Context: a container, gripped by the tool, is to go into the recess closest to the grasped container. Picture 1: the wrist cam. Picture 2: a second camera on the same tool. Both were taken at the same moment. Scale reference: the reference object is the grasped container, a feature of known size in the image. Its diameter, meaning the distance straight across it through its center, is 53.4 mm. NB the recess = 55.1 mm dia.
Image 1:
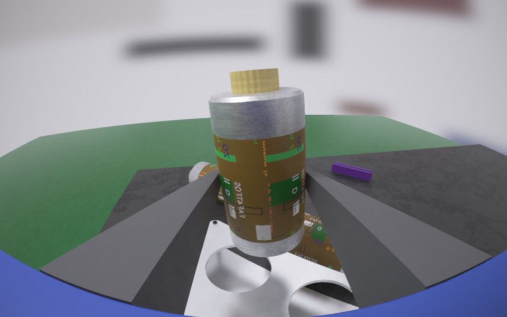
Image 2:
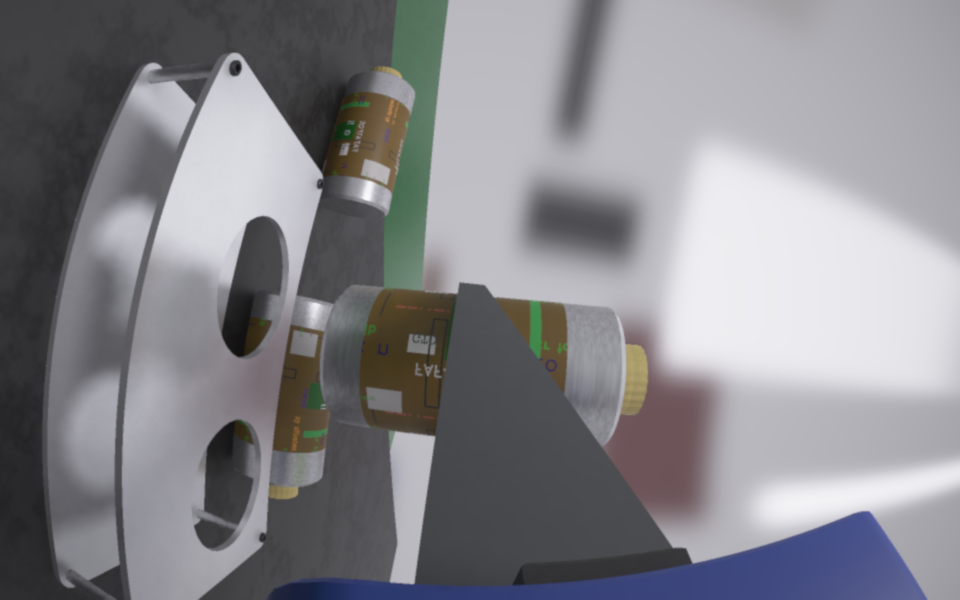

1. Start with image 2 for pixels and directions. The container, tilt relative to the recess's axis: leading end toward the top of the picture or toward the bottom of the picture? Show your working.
Leading end at (345,353)
50 mm back along its center line: (474,368)
If it were straight, that would be at (473,375)
The difference has a component of 8.2 px toward the top of the picture
At about 2.67 px/mm, that's 8.2 / 2.67 = 3.1 mm
Its back end leans asin(3.1 / 50) = 4° that way, so its leading end points toward the bottom of the picture
Final answer: Down

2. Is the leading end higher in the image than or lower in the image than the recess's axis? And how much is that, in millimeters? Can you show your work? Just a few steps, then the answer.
Leading end at (345,353), recess at (257,288)
Gap along the axis ≈ 36.4 mm
Pushed straight in, it lands at (264,336)
Its miss has a component of 46.4 px toward the bottom of the picture
Scale that way ≈ 2.54 px/mm
Offset = 46.4 / 2.54 = 18.3 mm
Final answer: Lower, 18.3 mm

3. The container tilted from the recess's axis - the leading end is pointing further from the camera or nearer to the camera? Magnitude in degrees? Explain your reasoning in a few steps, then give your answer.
If it were straight, the container would be seen about 74° from end-on
It's seen about 70° from end-on
Its back end leans 74 - 70 = 4° nearer to the camera, so its leading end points further from the camera
Final answer: Further, 4°

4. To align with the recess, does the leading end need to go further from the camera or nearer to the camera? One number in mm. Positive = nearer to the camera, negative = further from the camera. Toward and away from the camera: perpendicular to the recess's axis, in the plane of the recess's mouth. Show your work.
Image 2: leading end at (345,353), recess at (257,288)
Image 1: leading end at (267,232), recess at (238,266)
Let g be the gap along the axis, d the offset away from image 2's camera, and s the offset downward in image 2
s ≈ 18.3 mm
In image 2 it looks 37.7 mm out along the axis: 0.87 g + 0.49 d - 0.03 s = 37.7
In image 1 it looks 22.6 mm across the axis (right is positive): 0.63 d + 0.78 s = 22.6
Solving: g = 36.5 mm, d = 13.2 mm
Final answer: 13.2
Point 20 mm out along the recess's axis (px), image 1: (237,249)
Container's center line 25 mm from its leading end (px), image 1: (265,204)
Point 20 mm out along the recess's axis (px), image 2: (303,296)
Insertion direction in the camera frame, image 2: [-0.99, -0.16, -0.01]
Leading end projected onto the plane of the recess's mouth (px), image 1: (265,265)
